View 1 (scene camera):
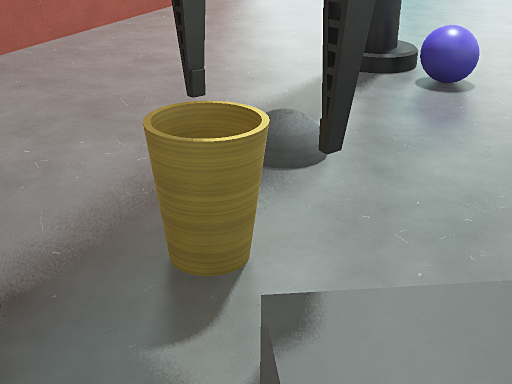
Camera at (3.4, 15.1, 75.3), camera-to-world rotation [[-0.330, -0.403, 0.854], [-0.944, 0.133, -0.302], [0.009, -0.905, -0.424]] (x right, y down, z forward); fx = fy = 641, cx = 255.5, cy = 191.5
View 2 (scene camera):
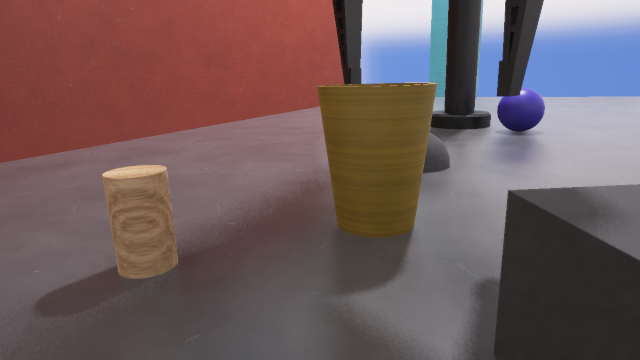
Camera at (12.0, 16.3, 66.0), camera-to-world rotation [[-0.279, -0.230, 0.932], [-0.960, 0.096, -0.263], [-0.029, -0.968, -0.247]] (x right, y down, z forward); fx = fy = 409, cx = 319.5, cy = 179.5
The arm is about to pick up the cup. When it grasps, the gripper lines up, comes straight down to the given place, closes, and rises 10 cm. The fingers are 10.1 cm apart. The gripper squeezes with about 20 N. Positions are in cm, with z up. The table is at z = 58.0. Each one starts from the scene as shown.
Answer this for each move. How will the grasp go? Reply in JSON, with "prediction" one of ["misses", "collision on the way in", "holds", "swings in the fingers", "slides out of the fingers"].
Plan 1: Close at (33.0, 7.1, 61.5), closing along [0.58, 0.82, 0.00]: {"prediction": "holds"}
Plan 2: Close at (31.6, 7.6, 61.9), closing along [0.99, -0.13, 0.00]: {"prediction": "holds"}
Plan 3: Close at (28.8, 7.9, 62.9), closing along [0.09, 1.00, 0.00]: {"prediction": "slides out of the fingers"}
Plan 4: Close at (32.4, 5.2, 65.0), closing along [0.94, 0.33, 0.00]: {"prediction": "slides out of the fingers"}
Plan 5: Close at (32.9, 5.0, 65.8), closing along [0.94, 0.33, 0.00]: {"prediction": "misses"}
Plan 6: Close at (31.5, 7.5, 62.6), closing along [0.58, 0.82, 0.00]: {"prediction": "holds"}
